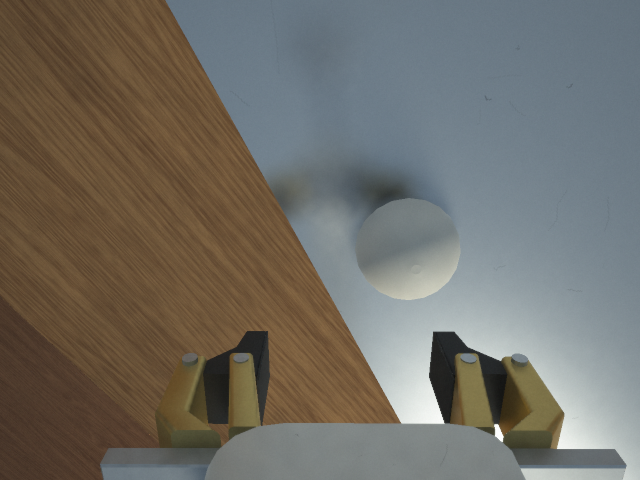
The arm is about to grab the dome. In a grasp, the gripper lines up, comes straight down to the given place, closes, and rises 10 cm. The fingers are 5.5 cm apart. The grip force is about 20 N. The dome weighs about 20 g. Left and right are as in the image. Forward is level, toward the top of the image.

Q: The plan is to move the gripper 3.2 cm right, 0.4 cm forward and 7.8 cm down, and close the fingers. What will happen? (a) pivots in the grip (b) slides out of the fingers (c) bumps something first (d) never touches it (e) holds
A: e
